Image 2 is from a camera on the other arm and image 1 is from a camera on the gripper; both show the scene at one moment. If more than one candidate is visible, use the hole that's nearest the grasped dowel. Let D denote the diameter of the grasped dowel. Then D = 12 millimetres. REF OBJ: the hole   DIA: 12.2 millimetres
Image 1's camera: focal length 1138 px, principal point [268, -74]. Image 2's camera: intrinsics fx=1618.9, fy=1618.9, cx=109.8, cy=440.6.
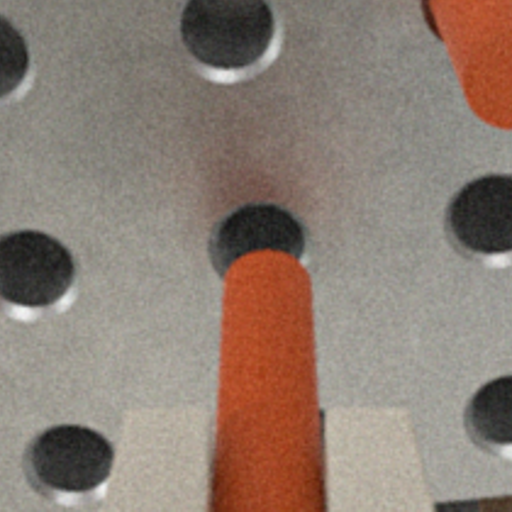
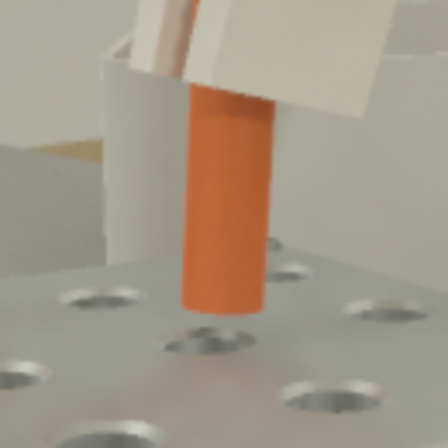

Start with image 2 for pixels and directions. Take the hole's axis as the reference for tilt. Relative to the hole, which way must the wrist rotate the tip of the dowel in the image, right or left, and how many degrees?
Right, 3.4 degrees
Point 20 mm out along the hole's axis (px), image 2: [203, 201]
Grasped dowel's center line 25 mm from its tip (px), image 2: [231, 129]
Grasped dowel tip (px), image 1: [267, 287]
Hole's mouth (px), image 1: [260, 248]
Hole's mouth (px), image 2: [205, 340]
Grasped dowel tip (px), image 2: [222, 306]
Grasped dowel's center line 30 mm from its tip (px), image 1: [268, 466]
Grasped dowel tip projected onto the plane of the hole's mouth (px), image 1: [267, 267]

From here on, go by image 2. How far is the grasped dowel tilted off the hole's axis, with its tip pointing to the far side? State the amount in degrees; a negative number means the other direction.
-1.6
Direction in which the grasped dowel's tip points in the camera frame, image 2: [-0.03, 0.96, 0.29]

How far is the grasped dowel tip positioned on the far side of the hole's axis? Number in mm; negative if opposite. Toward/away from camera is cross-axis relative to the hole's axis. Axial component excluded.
2.0

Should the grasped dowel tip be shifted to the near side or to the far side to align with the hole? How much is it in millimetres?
Near side, 2.0 mm
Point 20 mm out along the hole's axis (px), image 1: [259, 341]

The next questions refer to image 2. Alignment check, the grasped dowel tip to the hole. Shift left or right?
Left

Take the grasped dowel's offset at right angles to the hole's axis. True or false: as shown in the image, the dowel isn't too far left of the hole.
True
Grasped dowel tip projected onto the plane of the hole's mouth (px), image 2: [222, 336]
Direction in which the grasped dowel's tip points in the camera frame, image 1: [0.00, -0.36, 0.93]
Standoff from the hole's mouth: 4.6 mm

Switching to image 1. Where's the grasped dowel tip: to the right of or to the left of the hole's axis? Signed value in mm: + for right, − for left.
0.9
